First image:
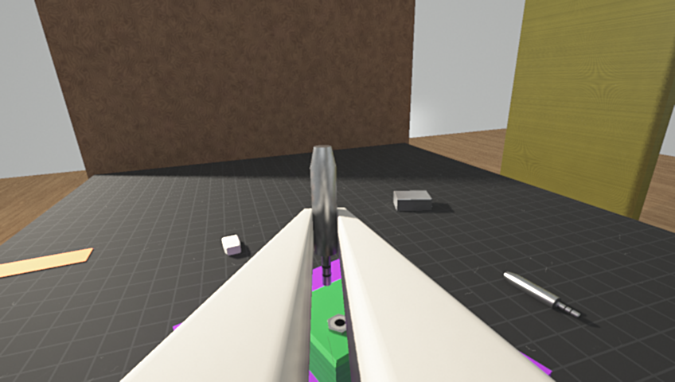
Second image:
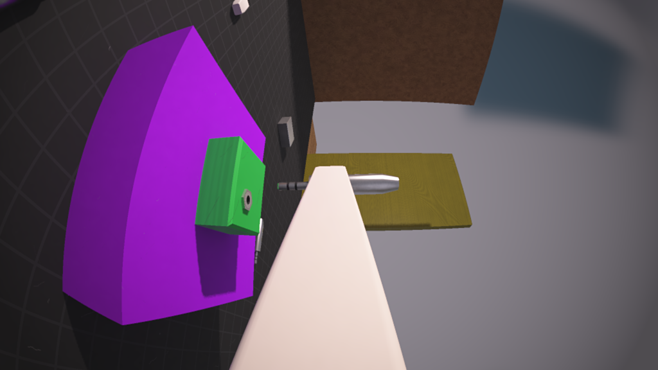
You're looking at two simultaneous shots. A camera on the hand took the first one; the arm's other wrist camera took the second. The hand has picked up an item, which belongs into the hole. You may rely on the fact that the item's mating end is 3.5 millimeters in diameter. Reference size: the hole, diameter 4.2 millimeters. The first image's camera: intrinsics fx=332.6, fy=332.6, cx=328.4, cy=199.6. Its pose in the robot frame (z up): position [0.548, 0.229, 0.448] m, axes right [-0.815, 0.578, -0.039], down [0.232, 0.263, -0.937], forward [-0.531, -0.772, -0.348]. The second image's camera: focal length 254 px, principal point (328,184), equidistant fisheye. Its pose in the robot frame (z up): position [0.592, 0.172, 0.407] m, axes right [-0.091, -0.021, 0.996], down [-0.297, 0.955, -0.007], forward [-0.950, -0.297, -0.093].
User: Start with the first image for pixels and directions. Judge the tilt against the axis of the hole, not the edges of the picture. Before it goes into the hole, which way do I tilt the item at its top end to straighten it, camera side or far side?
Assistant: Camera side

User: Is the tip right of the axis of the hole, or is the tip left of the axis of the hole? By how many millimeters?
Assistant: left, 4 mm

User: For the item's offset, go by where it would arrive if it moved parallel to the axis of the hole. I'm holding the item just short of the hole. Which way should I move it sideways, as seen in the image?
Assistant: Right.

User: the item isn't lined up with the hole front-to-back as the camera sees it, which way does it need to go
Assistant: forward, toward the camera

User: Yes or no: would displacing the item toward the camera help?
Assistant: Yes
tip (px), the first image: (326,284)
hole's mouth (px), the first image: (339,322)
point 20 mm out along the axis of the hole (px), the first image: (338,277)
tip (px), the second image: (278,186)
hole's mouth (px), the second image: (248,200)
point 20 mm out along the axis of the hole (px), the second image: (290,200)
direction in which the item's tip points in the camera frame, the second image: [-1.00, 0.02, 0.05]
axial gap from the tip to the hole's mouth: 14 mm
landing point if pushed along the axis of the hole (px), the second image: (248,186)
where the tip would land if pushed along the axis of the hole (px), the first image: (328,315)

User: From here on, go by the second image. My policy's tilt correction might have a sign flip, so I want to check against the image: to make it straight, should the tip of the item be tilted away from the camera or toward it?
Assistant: The tip should be tilted away from the camera.

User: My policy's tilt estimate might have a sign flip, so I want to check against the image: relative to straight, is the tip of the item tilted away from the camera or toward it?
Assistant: The tip is tilted toward the camera.

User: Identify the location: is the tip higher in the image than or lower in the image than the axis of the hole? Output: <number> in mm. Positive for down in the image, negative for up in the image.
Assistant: -6

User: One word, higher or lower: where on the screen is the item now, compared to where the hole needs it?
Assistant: higher
